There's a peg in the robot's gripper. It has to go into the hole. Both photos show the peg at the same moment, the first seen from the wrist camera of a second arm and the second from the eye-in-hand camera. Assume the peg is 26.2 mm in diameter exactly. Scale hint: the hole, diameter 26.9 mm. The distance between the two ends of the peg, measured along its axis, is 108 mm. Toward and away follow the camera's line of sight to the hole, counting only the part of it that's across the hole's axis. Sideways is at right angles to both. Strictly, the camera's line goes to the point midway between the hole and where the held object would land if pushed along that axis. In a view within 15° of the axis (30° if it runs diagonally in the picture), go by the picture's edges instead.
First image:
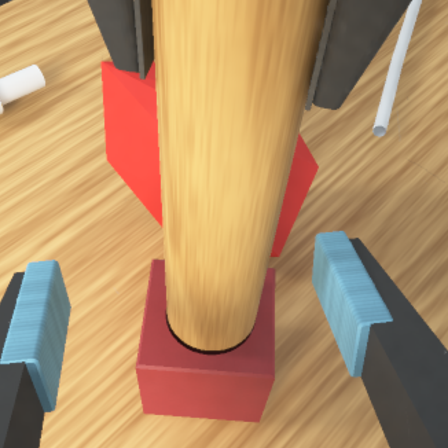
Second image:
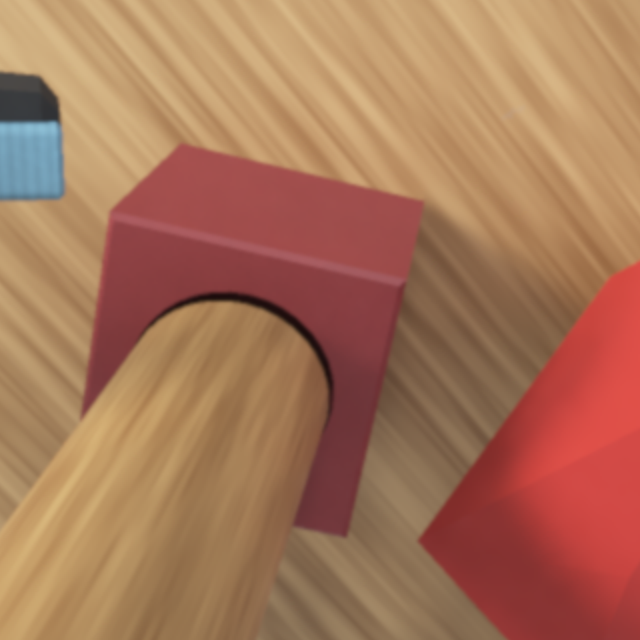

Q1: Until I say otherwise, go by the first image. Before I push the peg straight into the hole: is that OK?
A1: Yes. It's lined up and straight, so guide it straight in.
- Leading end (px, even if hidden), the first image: (211, 314)
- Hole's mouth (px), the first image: (210, 314)
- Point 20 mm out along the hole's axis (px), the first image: (214, 276)
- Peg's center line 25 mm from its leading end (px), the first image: (215, 265)
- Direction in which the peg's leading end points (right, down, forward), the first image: [-0.05, 0.52, 0.85]
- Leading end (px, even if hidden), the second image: (230, 389)
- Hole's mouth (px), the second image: (231, 387)
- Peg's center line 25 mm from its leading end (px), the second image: (184, 480)
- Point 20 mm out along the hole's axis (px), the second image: (196, 457)
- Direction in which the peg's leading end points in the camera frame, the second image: [-0.01, -0.36, 0.93]
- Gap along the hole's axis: 0.2 mm
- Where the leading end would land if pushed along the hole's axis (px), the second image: (231, 388)
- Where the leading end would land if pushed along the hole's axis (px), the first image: (211, 314)
